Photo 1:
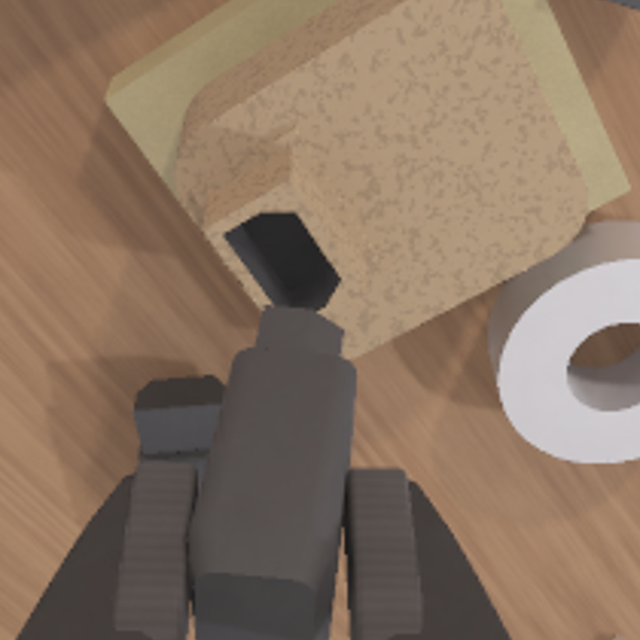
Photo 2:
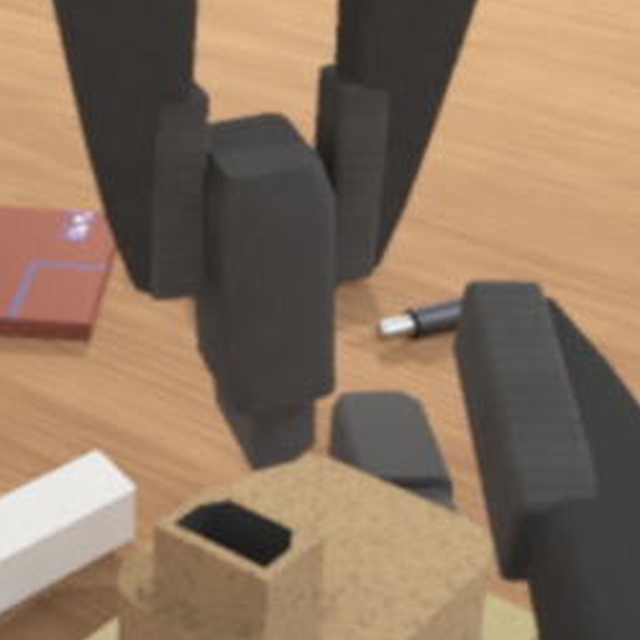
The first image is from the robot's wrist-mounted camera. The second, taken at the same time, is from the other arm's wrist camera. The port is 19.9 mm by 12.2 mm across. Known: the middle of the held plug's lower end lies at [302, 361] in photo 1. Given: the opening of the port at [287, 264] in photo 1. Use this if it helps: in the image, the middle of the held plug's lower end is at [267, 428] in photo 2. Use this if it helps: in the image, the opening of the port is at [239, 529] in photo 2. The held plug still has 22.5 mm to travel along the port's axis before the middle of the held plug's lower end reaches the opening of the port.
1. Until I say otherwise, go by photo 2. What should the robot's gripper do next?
Swing the held plug's rear end 5° right and 7° away from the camera, pivoting on its tip. Twist it 34° counterclockwise, as seen from its rear end. Shift the held plug 0.4 cm left and 0.3 cm away from the camera. Then guide it straight in.
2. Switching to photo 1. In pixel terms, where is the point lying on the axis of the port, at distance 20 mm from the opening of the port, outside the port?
[287, 328]
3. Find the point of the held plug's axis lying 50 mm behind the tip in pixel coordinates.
[256, 615]
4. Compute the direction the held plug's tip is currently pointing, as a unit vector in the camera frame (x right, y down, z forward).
[0.07, -0.70, 0.71]
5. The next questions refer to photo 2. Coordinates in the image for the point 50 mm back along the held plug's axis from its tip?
[256, 154]
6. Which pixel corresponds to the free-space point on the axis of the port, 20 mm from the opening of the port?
[244, 430]
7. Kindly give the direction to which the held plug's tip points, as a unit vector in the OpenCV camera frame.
[0.03, 0.82, 0.57]
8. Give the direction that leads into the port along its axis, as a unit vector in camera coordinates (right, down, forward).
[-0.06, 0.88, 0.47]
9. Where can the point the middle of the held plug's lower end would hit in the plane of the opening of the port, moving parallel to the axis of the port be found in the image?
[260, 541]
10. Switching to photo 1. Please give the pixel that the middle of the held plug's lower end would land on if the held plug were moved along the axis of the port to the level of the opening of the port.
[301, 287]
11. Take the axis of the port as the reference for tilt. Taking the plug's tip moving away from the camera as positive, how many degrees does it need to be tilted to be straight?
4°
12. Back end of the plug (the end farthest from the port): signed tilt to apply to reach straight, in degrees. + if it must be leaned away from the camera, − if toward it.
-4°
